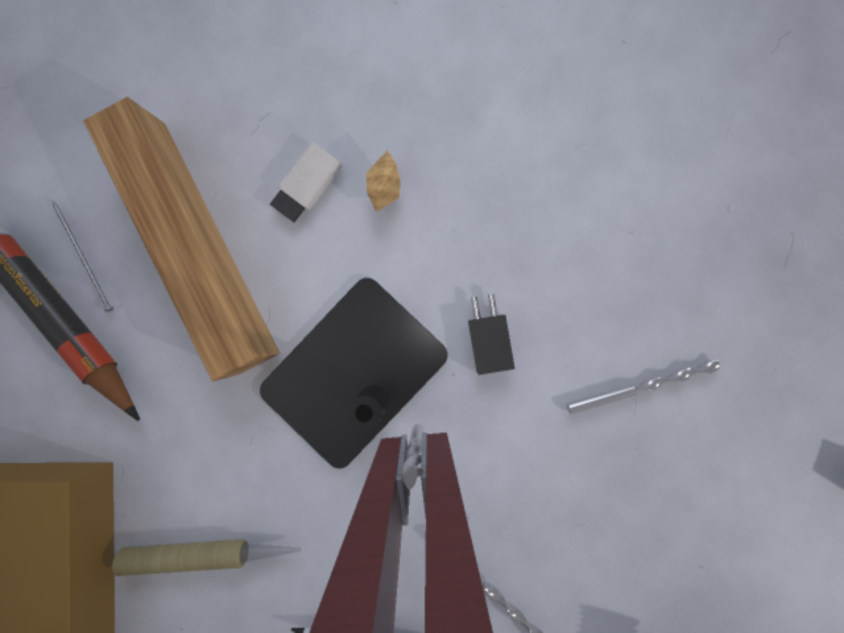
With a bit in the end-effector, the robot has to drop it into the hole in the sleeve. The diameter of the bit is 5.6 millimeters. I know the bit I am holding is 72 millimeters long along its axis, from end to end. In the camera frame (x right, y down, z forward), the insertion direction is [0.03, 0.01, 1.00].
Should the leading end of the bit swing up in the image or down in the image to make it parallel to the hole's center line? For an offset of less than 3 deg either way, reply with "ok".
Up

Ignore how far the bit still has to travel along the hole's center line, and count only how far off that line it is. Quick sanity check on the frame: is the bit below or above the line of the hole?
Below

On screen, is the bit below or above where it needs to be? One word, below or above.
below

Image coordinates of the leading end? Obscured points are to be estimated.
(418, 430)

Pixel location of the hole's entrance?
(363, 413)

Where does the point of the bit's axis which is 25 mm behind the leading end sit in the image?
(417, 442)

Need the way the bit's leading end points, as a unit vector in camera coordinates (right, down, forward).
[0.02, 0.10, 1.00]

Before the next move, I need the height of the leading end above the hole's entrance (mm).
1.8

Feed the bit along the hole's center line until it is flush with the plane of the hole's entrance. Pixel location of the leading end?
(418, 429)
